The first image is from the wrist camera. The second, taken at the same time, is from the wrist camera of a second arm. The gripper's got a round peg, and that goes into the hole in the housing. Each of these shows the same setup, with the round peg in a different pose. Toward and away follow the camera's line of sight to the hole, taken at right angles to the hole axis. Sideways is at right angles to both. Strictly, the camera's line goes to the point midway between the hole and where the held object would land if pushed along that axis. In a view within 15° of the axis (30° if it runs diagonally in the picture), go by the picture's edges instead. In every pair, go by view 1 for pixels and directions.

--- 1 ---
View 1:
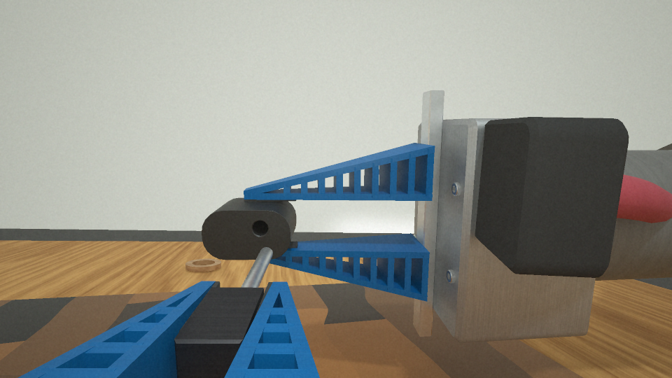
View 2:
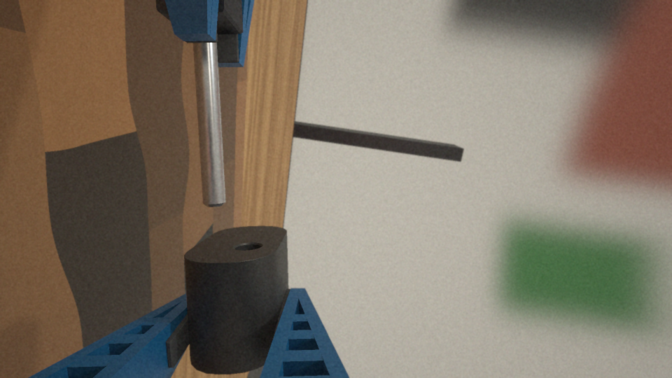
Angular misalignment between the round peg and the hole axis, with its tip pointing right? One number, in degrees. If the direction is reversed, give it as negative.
0
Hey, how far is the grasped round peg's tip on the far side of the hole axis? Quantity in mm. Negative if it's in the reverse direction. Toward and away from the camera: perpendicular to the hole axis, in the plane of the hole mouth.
+2.6
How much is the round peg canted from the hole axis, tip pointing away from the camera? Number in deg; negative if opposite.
0
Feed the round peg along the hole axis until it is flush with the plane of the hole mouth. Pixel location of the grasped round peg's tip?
[271, 242]
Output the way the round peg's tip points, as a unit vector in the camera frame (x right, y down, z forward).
[-0.02, -0.18, 0.98]

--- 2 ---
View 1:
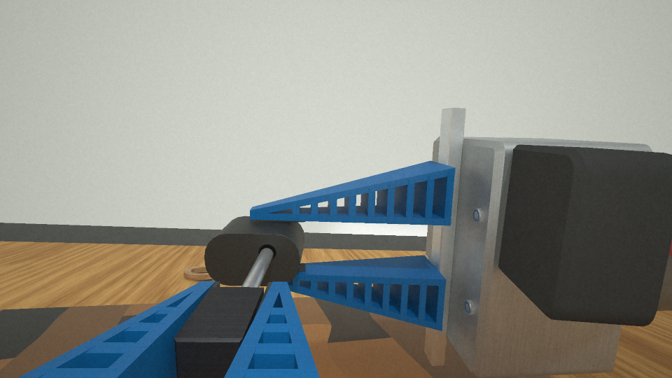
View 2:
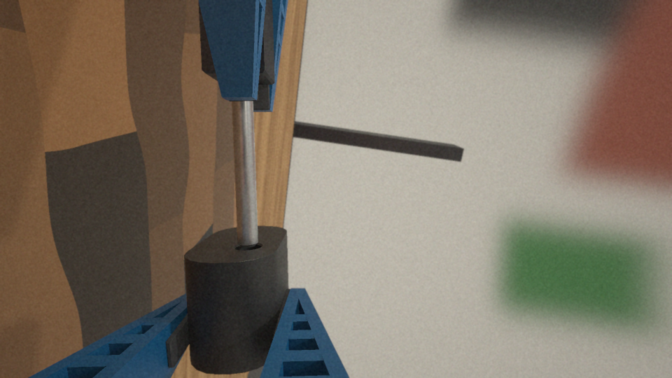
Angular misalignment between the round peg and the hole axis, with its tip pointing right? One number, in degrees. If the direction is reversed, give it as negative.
0
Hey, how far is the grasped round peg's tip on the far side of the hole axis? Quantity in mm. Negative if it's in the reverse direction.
0.0
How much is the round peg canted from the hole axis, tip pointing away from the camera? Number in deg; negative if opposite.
0
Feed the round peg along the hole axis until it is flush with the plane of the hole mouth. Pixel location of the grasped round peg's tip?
[267, 253]
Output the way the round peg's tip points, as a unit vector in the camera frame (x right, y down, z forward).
[-0.02, -0.17, 0.98]
